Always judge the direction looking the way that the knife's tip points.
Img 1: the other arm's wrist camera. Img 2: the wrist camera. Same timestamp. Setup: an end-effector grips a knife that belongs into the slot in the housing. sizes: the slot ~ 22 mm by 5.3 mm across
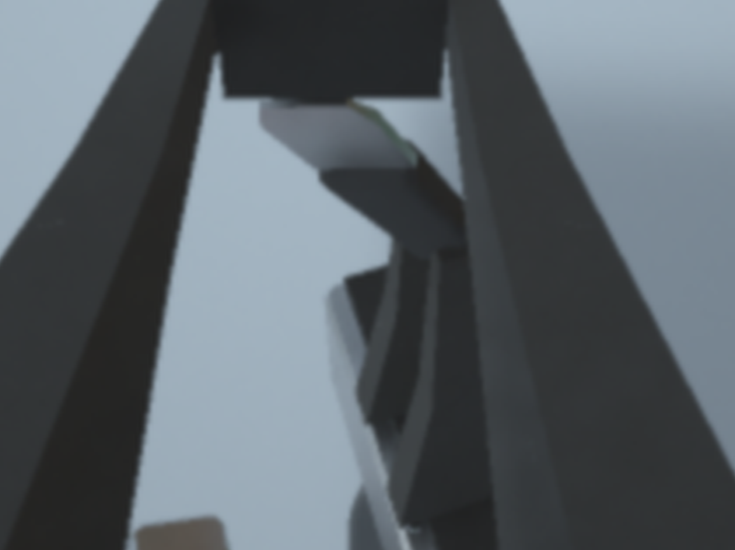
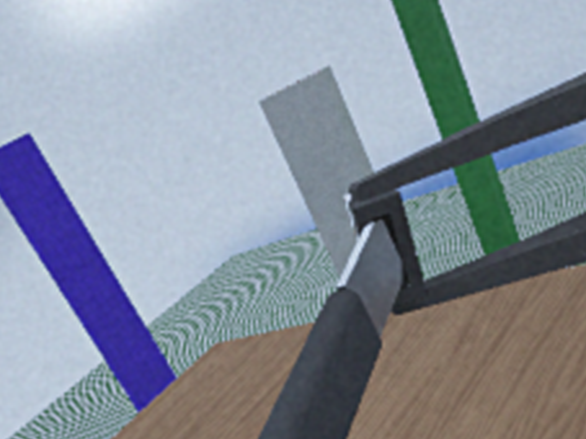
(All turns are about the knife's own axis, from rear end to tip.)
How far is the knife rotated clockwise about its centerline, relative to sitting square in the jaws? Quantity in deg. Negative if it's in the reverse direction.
-28
